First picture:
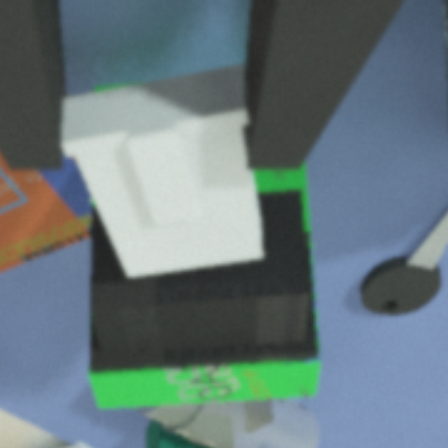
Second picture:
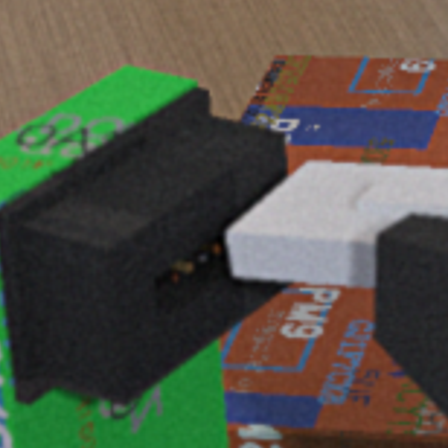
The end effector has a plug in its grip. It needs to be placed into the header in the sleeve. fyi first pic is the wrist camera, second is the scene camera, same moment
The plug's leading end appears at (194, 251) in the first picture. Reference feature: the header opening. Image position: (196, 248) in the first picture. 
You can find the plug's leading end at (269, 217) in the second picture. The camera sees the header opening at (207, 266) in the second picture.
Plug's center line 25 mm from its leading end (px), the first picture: (153, 114)
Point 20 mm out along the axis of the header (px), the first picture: (187, 137)
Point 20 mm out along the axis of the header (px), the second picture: (364, 307)
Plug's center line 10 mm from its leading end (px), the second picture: (354, 223)
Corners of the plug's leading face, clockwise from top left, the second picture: (223, 231), (306, 160), (313, 203), (231, 276)
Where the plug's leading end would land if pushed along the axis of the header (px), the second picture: (202, 200)
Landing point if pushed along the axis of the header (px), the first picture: (197, 293)
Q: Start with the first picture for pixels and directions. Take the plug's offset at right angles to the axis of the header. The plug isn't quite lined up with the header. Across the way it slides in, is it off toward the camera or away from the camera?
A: toward
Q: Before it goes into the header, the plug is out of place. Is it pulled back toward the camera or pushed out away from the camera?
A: Pulled back
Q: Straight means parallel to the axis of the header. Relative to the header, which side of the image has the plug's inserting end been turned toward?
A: Right
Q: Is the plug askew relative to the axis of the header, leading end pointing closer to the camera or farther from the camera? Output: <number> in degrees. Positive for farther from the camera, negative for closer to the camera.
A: 5.8
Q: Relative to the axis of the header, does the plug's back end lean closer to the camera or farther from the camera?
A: Closer
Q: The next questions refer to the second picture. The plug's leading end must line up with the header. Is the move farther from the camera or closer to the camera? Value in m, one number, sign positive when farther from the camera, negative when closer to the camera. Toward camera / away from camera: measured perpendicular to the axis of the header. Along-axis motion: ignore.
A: 0.004
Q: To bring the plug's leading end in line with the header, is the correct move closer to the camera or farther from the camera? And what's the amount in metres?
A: Farther, 0.004 m
